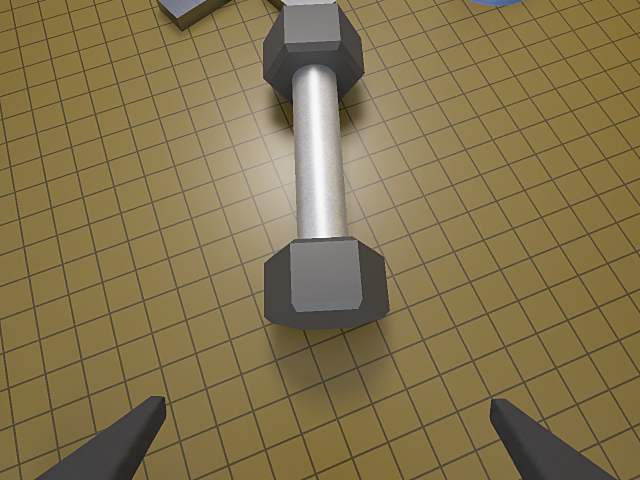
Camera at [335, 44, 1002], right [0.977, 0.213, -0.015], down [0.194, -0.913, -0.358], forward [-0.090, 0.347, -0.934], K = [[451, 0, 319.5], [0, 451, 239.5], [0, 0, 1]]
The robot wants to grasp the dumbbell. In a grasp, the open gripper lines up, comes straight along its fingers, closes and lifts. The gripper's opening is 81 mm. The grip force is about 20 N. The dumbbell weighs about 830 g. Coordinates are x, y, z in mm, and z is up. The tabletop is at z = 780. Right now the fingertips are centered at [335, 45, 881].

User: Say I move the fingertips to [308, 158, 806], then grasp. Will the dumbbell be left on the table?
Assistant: No

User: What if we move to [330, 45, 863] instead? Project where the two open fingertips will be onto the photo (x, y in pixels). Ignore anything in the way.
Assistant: [169, 402] and [449, 405]

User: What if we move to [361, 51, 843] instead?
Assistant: [284, 406] and [531, 408]

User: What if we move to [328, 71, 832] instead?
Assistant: [213, 333] and [430, 334]
